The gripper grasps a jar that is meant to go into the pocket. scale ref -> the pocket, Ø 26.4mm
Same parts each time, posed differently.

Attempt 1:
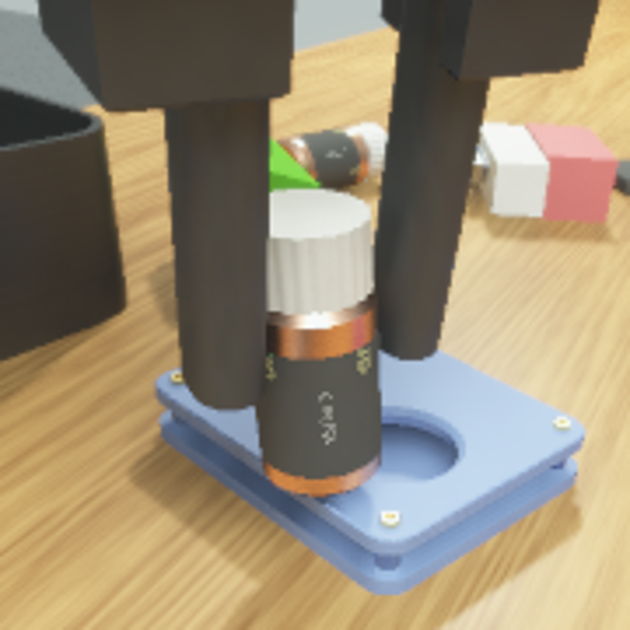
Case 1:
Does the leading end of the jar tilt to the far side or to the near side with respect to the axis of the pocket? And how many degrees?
far side, 2°
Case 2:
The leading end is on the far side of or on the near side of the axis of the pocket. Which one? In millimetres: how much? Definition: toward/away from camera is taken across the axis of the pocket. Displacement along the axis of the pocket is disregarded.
near side, 14.9 mm
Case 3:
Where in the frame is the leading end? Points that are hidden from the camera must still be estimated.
(323, 466)
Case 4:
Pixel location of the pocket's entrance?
(395, 442)
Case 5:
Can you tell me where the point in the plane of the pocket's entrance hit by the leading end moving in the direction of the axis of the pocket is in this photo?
(323, 481)

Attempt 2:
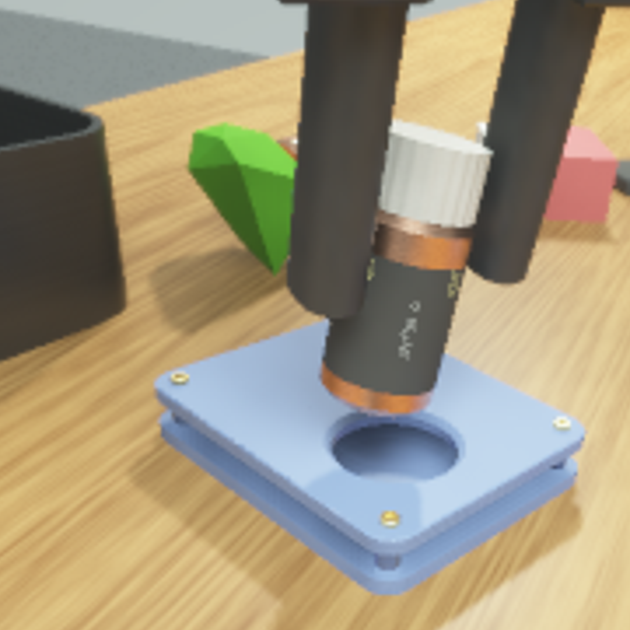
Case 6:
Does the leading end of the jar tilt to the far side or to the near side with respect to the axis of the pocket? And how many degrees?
near side, 7°
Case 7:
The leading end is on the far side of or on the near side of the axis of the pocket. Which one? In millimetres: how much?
near side, 2.8 mm
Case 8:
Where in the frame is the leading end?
(374, 395)
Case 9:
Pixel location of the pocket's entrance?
(395, 442)
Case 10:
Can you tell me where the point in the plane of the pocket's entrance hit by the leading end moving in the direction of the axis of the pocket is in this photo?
(372, 448)

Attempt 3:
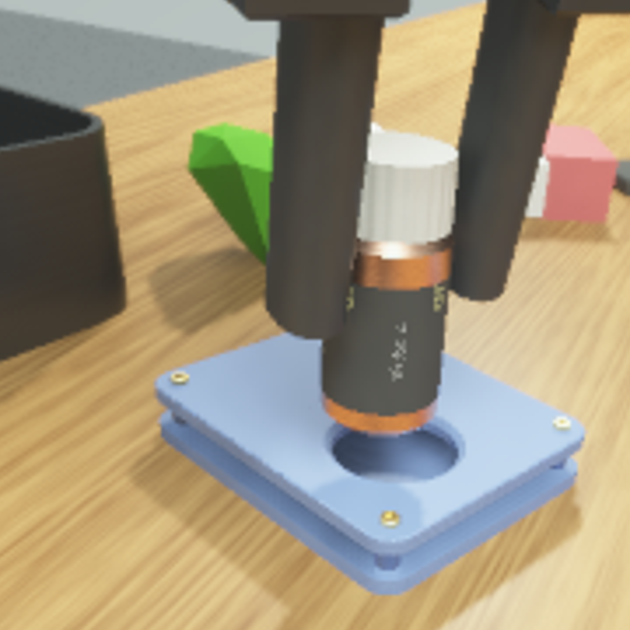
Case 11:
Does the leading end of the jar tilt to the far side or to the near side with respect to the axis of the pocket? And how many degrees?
near side, 1°
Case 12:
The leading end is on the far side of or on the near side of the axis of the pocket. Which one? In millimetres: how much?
near side, 6.9 mm
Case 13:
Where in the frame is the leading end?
(379, 411)
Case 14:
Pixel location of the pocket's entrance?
(395, 442)
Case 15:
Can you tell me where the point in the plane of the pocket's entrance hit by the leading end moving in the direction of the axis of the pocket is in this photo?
(377, 459)

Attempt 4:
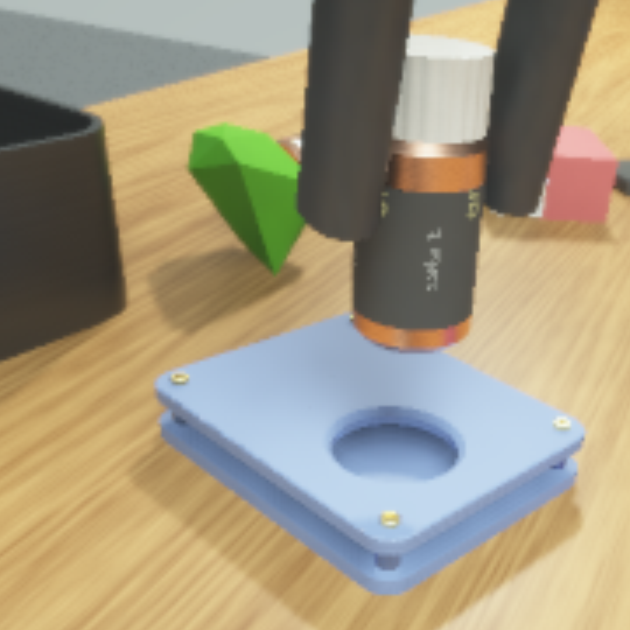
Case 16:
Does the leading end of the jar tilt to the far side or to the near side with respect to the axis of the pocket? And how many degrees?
near side, 1°
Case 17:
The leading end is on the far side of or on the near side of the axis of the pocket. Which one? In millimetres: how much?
near side, 1.2 mm
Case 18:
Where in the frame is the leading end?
(410, 332)
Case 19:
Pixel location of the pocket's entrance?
(395, 442)
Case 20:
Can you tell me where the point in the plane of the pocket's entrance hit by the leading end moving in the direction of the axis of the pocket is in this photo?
(403, 446)

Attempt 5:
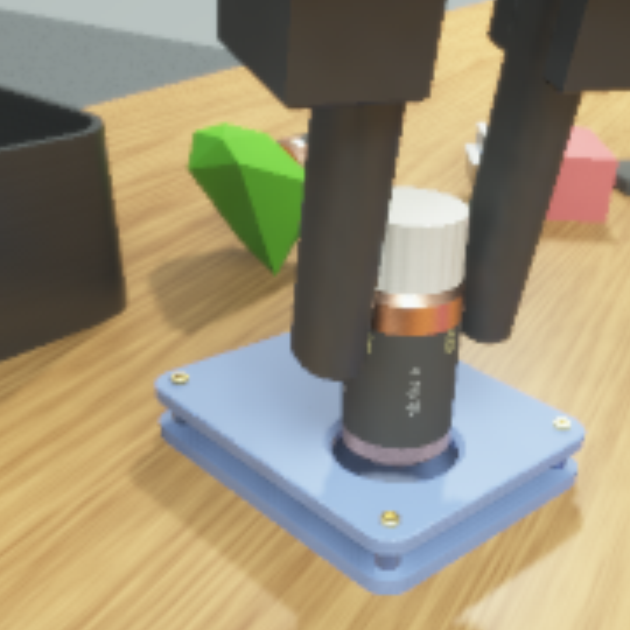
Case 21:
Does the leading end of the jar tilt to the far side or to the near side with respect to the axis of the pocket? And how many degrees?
0°
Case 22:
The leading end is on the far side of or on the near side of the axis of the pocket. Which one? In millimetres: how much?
0.0 mm
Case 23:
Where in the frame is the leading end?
(395, 441)
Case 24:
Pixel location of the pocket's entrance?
(395, 442)
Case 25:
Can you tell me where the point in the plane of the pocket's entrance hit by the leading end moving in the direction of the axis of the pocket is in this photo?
(395, 442)

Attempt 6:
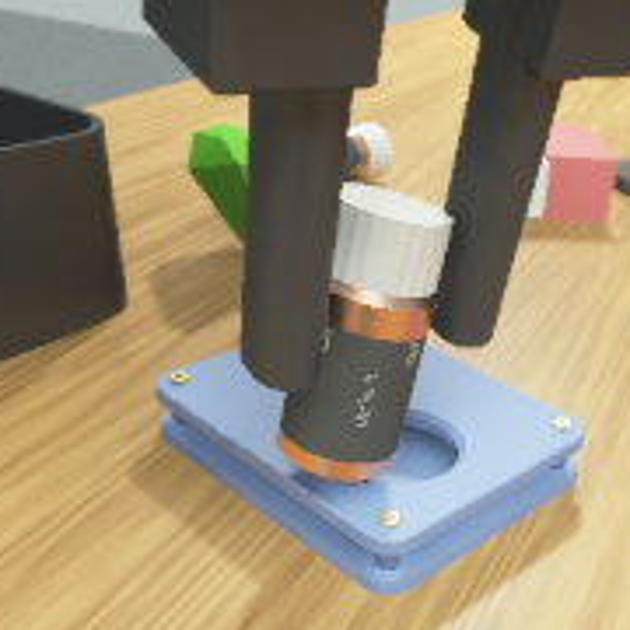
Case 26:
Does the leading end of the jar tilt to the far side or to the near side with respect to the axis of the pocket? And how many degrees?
near side, 6°
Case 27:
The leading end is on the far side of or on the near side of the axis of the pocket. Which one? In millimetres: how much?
near side, 12.8 mm
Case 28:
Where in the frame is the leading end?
(333, 459)
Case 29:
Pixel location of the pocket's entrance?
(395, 442)
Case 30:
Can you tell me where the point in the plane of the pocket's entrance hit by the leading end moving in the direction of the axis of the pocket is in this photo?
(333, 475)

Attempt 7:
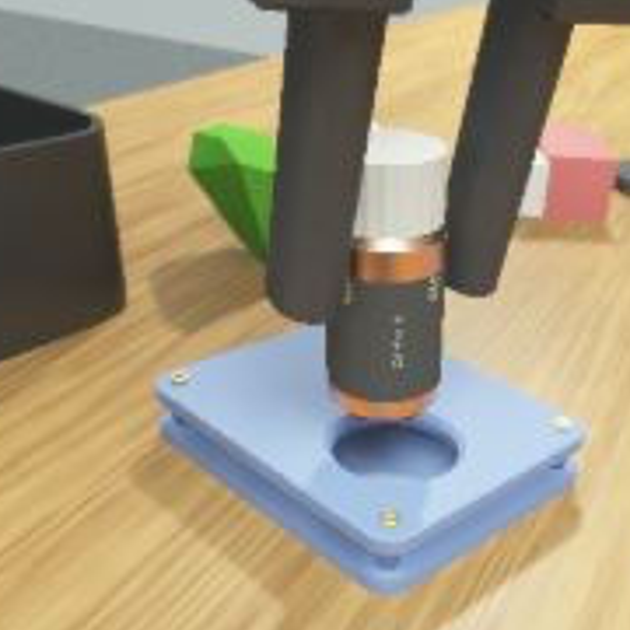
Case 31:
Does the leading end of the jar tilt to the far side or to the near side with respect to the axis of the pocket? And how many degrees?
far side, 1°
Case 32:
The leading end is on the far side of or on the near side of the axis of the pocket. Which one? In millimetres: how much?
far side, 0.8 mm
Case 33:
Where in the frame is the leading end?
(383, 397)
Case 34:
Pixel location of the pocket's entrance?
(395, 442)
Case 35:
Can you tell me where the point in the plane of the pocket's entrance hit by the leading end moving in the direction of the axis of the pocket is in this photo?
(382, 439)

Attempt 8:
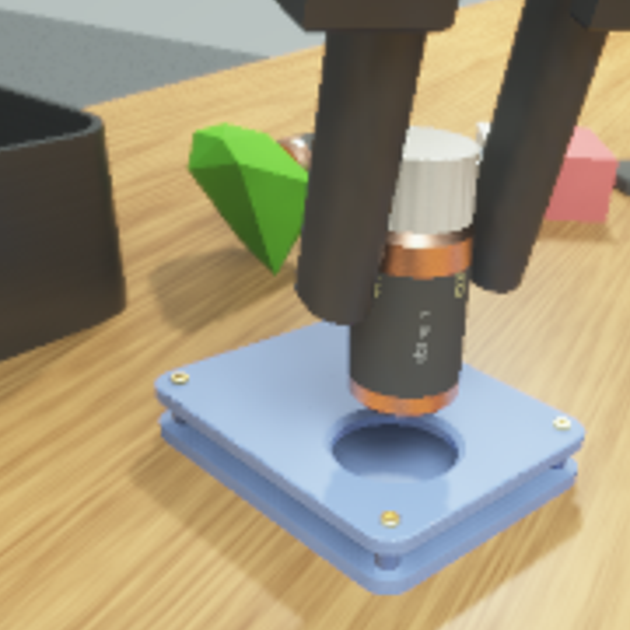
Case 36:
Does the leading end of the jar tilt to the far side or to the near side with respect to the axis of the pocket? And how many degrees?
0°
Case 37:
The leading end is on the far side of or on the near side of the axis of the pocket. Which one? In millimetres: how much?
far side, 1.7 mm
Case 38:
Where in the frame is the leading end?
(402, 394)
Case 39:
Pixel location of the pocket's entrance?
(395, 442)
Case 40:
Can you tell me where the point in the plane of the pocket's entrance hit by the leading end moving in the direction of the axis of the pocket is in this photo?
(400, 438)
